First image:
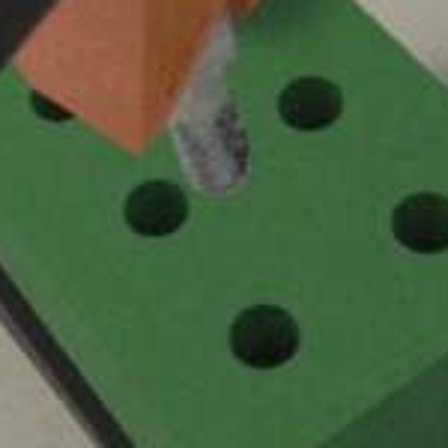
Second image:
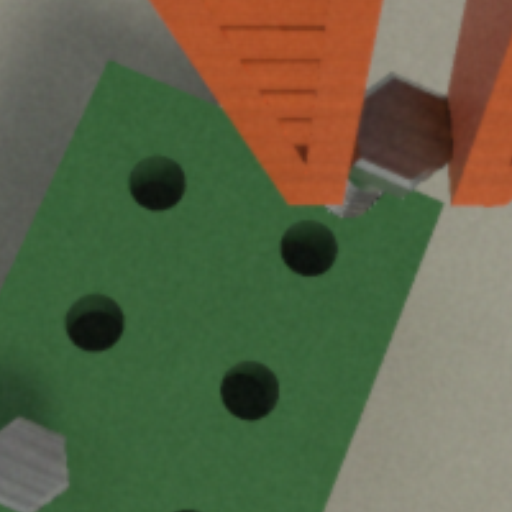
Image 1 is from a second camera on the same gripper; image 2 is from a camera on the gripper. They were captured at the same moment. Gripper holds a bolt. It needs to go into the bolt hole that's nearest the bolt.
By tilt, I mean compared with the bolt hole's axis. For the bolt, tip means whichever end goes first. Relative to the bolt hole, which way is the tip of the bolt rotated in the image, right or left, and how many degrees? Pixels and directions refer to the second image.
Left, 3 degrees
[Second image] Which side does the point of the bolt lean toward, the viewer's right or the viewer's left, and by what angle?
The viewer's left, 3°
